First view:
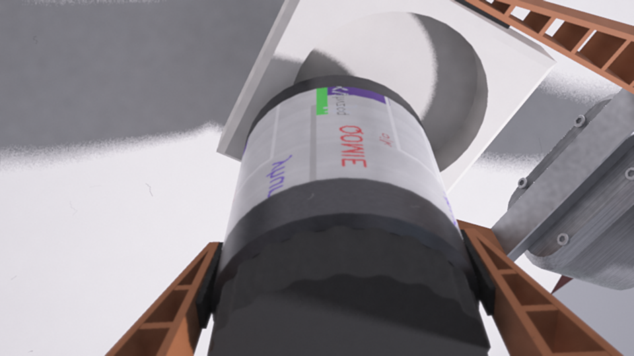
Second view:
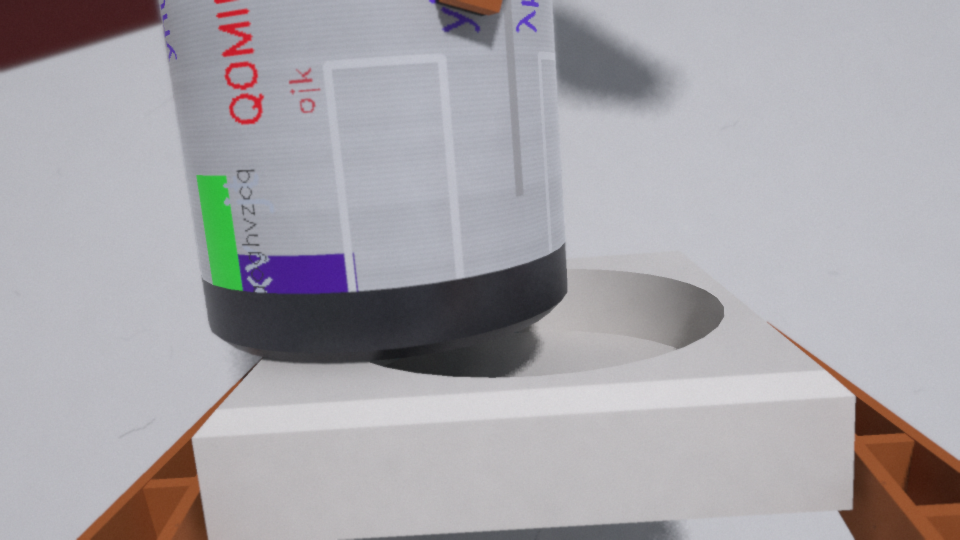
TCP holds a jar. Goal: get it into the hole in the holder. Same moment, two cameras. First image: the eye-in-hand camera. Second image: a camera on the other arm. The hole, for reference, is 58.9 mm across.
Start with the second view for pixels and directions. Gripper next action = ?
Shift the jar 21.1 mm to the right and 7.5 mm toward the viewer. Then push it straight in.

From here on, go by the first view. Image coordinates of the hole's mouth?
x=388, y=109

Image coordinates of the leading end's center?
x=335, y=156

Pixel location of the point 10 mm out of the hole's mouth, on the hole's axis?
x=392, y=126

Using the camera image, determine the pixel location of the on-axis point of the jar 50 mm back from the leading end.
x=342, y=269

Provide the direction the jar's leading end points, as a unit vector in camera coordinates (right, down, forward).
[0.00, -0.57, 0.82]

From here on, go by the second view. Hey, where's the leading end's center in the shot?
x=393, y=308

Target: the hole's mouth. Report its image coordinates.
x=526, y=310

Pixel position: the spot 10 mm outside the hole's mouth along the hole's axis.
x=522, y=247

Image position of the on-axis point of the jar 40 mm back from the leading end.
x=367, y=56

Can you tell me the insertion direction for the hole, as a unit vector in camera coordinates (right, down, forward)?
[0.08, 0.97, 0.21]

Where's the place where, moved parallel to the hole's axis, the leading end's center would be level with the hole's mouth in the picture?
x=393, y=310

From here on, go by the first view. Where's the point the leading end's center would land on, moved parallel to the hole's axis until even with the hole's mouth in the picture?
x=335, y=155
